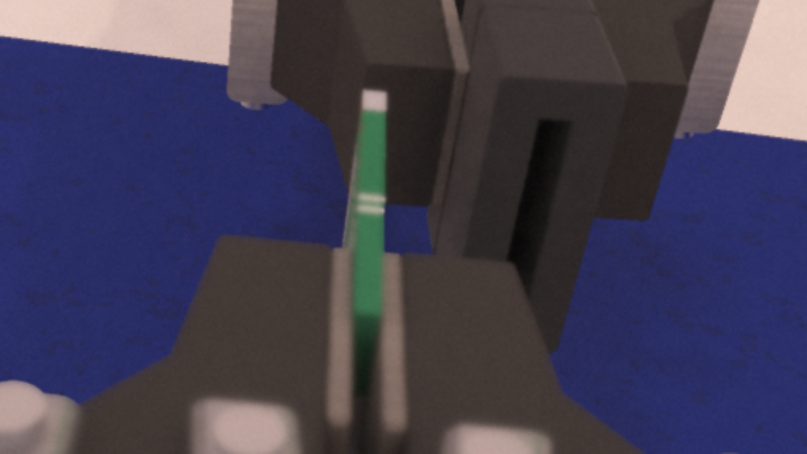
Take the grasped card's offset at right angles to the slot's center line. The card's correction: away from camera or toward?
Away from the camera.
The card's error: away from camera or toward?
Toward the camera.
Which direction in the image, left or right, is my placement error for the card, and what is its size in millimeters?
Left, 16.1 mm
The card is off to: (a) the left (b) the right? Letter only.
a
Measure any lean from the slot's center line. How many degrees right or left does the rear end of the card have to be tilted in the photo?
3.9° right.
